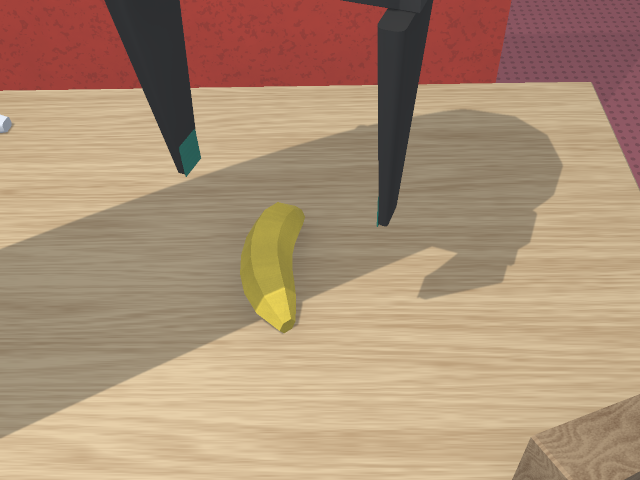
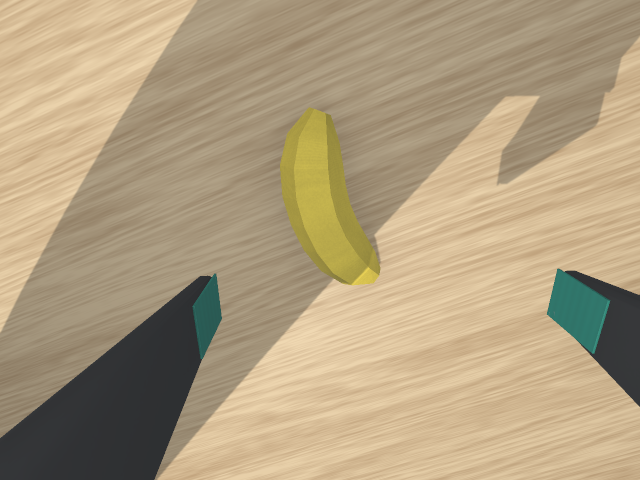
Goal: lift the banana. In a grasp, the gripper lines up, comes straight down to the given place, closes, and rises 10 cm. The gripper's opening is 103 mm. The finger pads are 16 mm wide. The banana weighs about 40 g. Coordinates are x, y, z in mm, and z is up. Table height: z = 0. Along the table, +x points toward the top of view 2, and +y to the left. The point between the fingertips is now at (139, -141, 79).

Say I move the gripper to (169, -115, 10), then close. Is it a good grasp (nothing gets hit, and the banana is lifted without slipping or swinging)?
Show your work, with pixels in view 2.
Open fingertips: (196, 169) and (416, 166)
Their height above the table: 10 mm
Way in: clear.
The fingers overlap it by 16 mm from their tips.
Width at the pads: 29 mm
Once gripped, the pads press on it about 5° from head-on.
Weight: about 40 g
Center of mass: (326, 212), 22 mm horizontally from the middle of where it's gripped
The pads can hold that.
Answer: Yes.

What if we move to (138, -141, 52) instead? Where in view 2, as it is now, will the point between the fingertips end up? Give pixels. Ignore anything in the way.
(372, 264)

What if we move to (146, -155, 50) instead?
(407, 243)

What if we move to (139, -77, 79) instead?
(177, 294)
